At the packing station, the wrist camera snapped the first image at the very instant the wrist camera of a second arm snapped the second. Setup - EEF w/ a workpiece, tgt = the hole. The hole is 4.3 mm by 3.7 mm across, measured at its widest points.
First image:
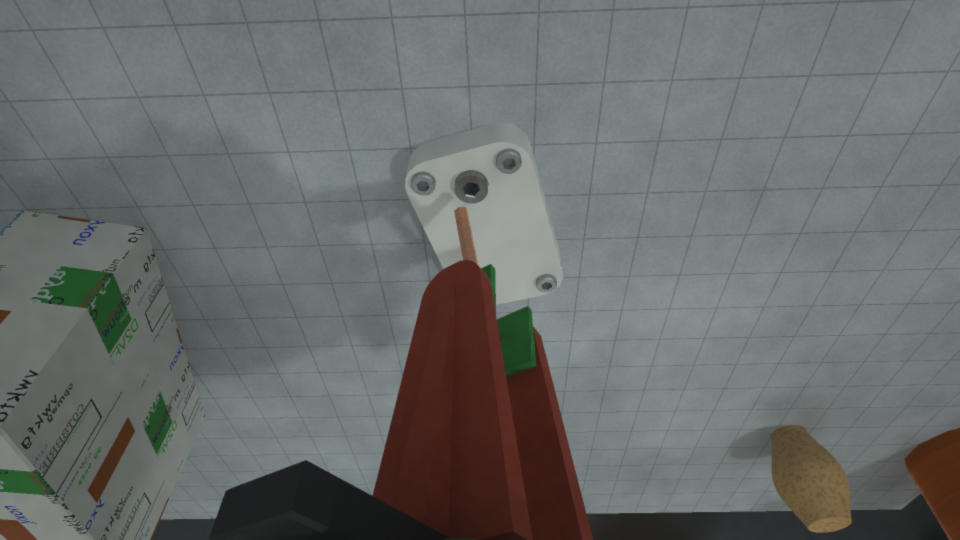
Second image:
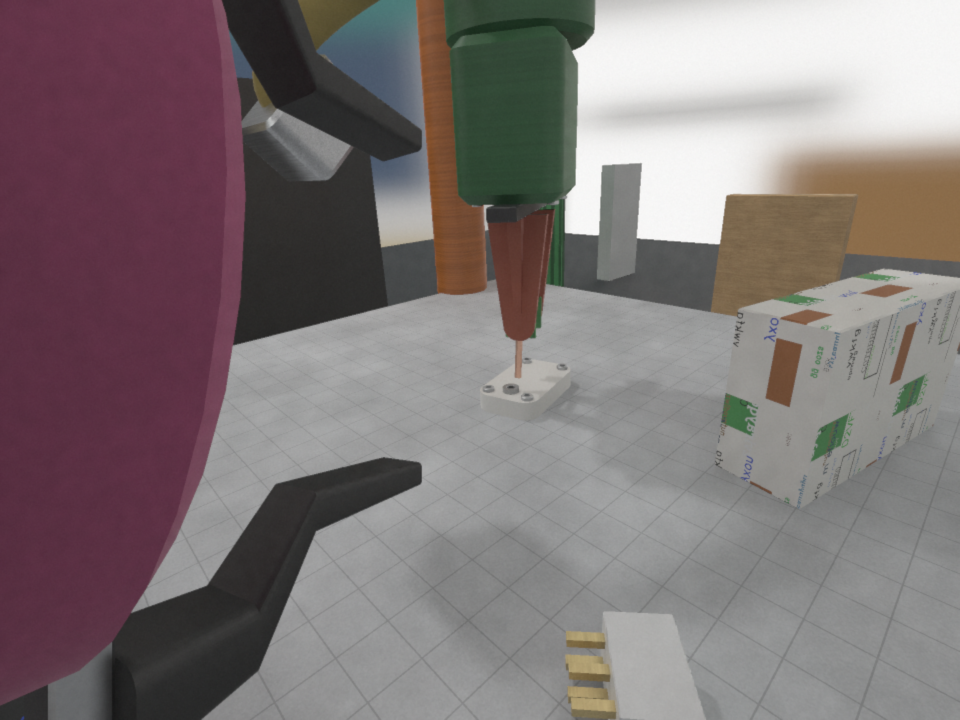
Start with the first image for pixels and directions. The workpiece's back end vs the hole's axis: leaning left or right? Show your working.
Leading end at [460, 210]
10 mm back along its center line: [466, 242]
If it were straight, that would be at [459, 235]
The difference has a component of 7.7 px right
At about 4.19 px/mm, that's 7.7 / 4.19 = 1.8 mm
Its back end leans asin(1.8 / 10) = 10° that way, so its leading end points left
Answer: right

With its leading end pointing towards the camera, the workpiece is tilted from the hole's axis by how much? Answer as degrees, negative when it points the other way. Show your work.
If it were straight, the workpiece would be seen about 37° from end-on
It's seen about 51° from end-on
Its back end leans 51 - 37 = 14° farther from the camera, so its leading end points closer to the camera
Answer: +14

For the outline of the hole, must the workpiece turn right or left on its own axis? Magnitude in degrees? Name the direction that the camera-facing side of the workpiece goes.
right, 1°

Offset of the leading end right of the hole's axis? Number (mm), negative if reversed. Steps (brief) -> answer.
Leading end at [460, 210], hole at [471, 189]
Gap along the axis ≈ 4.9 mm
Pushed straight in, it lands at [461, 198]
Its miss has a component of 9.6 px left
Scale that way ≈ 3.91 px/mm
Offset = 9.6 / 3.91 = 2.5 mm
Answer: -2.5
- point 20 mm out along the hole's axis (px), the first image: [469, 240]
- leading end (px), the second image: [518, 377]
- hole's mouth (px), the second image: [510, 386]
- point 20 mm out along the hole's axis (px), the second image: [509, 350]
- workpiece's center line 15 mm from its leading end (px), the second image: [518, 348]
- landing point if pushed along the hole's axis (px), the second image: [518, 386]

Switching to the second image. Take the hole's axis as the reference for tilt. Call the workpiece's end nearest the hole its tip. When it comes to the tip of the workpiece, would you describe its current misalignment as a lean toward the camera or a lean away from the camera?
Toward
